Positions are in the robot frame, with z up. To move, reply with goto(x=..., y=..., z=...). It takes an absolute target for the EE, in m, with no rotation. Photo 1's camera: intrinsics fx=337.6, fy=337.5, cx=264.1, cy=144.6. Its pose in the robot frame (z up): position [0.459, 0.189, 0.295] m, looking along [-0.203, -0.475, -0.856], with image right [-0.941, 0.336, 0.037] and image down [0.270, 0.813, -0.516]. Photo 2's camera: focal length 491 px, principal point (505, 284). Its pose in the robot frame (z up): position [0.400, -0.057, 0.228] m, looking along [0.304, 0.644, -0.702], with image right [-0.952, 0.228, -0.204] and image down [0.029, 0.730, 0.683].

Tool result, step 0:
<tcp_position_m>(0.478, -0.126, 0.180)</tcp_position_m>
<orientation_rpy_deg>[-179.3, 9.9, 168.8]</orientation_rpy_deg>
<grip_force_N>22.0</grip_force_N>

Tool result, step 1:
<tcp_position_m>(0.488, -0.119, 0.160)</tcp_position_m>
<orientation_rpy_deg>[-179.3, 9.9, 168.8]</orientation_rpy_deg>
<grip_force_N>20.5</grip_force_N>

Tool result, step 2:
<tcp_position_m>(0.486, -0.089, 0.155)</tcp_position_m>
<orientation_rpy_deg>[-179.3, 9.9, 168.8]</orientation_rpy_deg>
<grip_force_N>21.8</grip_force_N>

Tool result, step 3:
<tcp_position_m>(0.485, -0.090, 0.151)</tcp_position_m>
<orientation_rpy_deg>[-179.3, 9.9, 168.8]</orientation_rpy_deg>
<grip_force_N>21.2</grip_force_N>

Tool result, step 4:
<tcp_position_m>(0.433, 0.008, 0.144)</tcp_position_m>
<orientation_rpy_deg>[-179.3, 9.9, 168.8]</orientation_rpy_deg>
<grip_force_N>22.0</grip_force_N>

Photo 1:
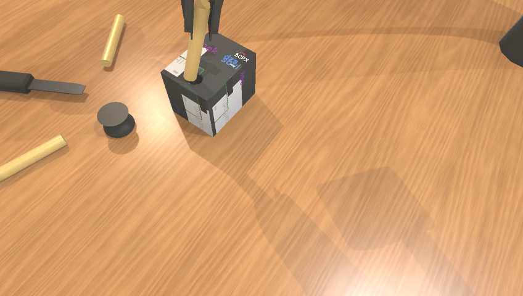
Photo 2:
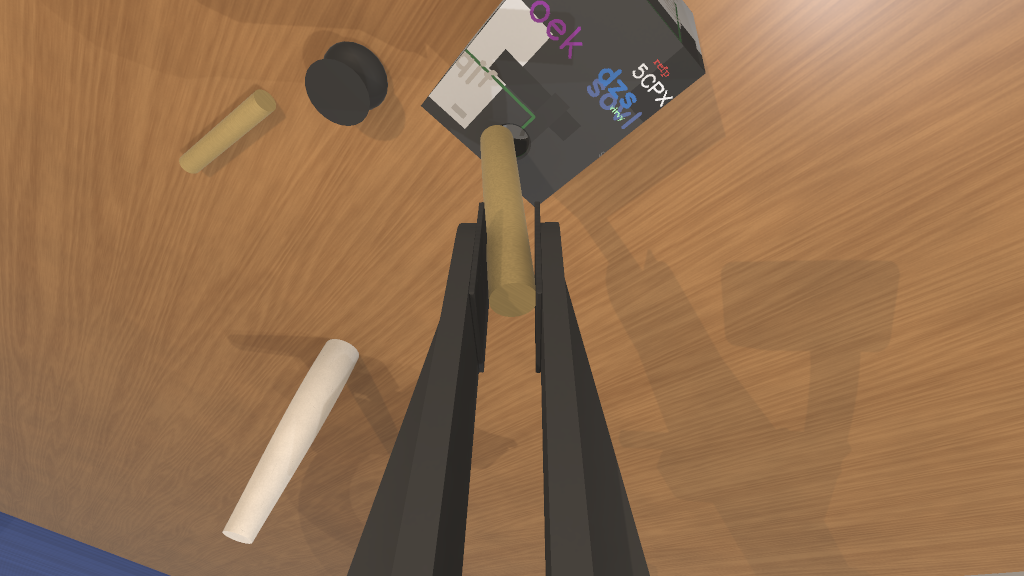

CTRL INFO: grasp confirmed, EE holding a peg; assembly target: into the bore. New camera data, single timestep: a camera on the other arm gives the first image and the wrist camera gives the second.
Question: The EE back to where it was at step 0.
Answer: goto(x=0.478, y=-0.126, z=0.180)
